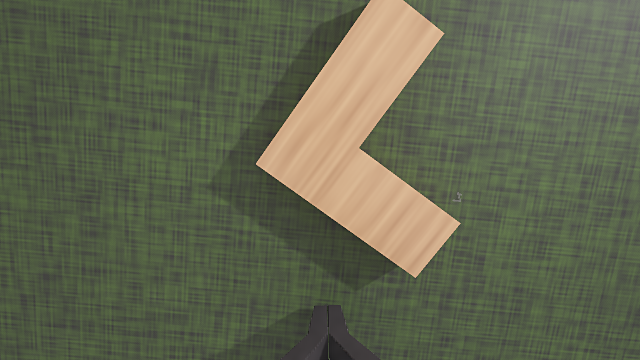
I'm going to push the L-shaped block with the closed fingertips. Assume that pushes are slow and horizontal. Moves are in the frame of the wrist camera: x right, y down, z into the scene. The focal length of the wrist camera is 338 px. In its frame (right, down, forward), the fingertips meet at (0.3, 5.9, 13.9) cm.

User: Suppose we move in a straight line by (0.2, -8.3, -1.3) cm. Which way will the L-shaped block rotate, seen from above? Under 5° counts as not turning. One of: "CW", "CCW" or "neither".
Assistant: CW
